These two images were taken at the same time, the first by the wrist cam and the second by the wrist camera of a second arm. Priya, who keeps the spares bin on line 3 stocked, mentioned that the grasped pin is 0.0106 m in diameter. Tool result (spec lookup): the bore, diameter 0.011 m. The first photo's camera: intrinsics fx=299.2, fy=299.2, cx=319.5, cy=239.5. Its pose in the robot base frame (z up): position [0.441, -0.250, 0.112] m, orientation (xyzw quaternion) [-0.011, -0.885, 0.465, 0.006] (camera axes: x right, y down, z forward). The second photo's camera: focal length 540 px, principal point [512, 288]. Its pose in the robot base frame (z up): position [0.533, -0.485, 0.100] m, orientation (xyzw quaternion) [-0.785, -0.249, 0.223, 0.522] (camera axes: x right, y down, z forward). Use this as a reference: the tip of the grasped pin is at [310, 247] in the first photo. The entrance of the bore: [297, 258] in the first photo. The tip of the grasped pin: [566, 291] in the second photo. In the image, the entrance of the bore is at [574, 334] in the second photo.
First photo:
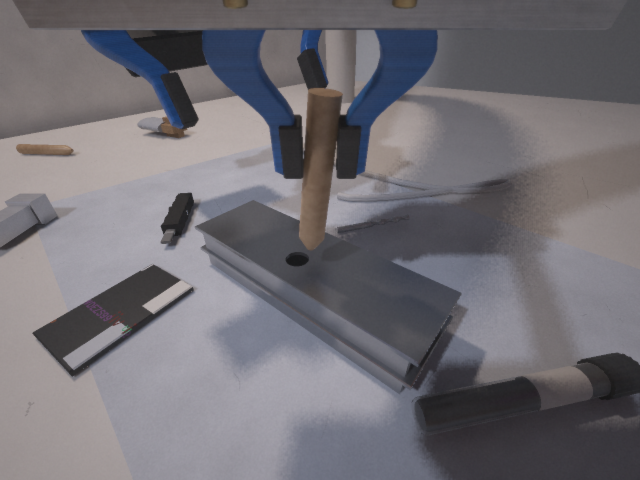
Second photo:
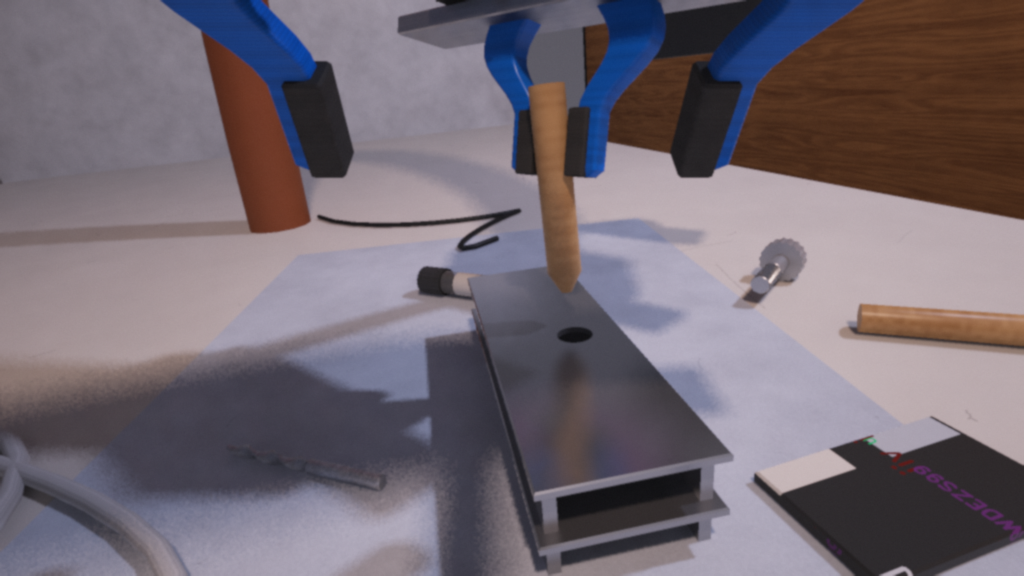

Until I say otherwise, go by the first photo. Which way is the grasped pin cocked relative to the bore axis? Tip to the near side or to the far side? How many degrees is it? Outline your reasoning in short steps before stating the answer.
If it were straight, the grasped pin would be seen about 54° from end-on
It's seen about 50° from end-on
Its back end leans 54 - 50 = 4° to the near side, so its tip points to the far side
Final answer: Far side, 4 deg
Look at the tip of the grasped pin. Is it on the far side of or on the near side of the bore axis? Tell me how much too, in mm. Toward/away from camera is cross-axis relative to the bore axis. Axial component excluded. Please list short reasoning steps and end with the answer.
The first photo: tip at [310, 247], bore at [297, 258]
The second photo: tip at [566, 291], bore at [574, 334]
Let g be the gap along the axis, d the offset away from the first photo's camera, and s the offset to the right in the first photo
s ≈ 6.2 mm
In the first photo it looks 4.4 mm out along the axis: 0.79 g + 0.62 d - 0.02 s = 4.4
In the second photo it looks 13.6 mm out along the axis: 0.9 g - 0.38 d + 0.23 s = 13.6
Solving: g = 10.8 mm, d = -6.5 mm
Final answer: Near side, 6.5 mm
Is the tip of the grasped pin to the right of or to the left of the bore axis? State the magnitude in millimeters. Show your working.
Tip at [310, 247], bore at [297, 258]
Gap along the axis ≈ 10.9 mm
Pushed straight in, it lands at [311, 267]
Its miss has a component of 13.4 px right
Scale that way ≈ 2.18 px/mm
Offset = 13.4 / 2.18 = 6.1 mm
Final answer: Right, 6.1 mm
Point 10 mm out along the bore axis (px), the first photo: [296, 241]
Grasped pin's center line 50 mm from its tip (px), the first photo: [321, 130]
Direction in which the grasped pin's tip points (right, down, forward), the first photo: [-0.09, 0.78, 0.62]
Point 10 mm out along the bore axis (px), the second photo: [573, 304]
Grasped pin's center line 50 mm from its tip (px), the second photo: [550, 127]
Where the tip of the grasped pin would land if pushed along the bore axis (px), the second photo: [568, 322]
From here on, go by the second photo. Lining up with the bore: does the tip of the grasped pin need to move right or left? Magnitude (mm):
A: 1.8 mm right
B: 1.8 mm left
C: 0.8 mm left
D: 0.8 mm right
A
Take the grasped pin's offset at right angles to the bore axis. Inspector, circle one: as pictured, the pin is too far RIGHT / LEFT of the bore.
Left
